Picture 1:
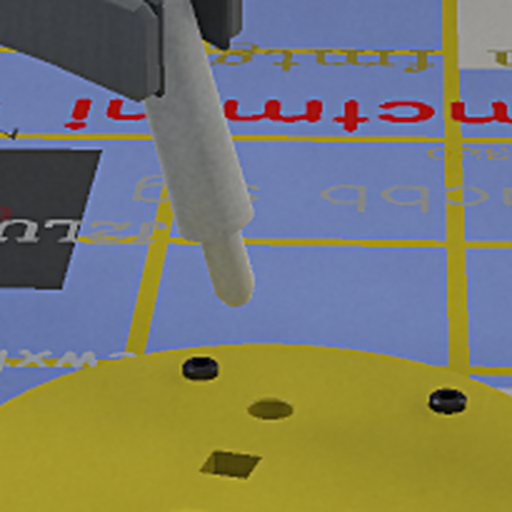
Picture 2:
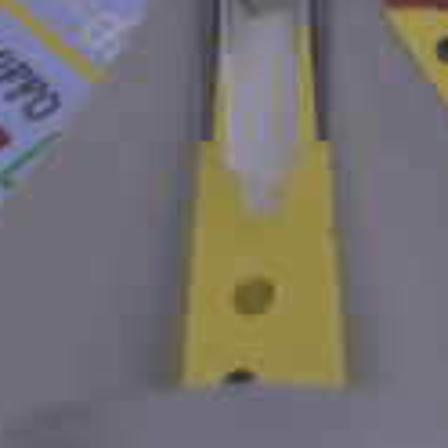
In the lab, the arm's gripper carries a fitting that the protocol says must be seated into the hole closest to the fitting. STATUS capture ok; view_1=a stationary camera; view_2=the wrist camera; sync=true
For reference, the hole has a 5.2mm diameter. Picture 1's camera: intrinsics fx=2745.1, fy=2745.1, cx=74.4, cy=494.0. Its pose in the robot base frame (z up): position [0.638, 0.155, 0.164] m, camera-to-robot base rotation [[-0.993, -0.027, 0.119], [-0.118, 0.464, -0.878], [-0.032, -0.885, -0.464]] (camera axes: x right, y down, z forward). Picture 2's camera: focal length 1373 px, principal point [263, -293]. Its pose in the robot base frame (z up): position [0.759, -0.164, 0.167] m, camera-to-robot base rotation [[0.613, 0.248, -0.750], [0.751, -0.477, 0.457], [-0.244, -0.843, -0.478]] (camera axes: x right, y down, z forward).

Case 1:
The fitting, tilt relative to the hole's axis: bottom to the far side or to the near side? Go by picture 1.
far side
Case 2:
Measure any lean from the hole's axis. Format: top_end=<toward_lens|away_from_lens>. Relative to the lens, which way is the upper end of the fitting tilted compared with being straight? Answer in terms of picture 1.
top_end=toward_lens
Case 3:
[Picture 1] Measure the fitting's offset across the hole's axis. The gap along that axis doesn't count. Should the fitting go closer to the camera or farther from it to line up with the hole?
Farther
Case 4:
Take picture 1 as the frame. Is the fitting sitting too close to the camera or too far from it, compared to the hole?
Too close
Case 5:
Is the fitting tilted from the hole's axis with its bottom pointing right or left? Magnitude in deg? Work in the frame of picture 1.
right, 13.7°
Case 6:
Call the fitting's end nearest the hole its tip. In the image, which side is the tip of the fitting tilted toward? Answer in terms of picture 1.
Right
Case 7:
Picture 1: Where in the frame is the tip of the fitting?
[238, 299]
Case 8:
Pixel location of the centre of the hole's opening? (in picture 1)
[270, 408]
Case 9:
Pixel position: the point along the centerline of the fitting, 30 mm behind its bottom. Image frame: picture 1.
[167, 55]
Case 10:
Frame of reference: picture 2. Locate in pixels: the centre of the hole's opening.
[253, 295]
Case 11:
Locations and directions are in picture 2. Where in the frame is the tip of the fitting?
[263, 206]
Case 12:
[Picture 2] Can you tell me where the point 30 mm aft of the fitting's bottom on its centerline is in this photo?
[263, 27]
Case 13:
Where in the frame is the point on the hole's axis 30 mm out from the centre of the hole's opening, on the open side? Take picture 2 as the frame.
[185, 119]
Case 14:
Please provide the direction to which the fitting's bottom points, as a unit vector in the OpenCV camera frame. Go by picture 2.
[0.00, 0.82, 0.58]
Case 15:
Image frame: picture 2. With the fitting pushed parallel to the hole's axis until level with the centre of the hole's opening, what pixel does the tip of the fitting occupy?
[293, 290]
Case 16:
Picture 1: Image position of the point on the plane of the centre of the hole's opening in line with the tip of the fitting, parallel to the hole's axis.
[238, 422]
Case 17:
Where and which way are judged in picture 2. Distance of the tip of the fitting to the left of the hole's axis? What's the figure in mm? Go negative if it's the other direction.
-4.7
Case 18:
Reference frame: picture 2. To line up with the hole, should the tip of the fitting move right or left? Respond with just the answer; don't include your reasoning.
left
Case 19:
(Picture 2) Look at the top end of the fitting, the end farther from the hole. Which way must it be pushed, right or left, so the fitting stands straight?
Left
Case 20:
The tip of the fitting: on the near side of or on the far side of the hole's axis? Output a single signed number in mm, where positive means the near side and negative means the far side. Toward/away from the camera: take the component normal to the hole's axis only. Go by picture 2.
1.7
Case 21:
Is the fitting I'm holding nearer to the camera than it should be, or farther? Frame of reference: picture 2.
It's nearer than it should be.
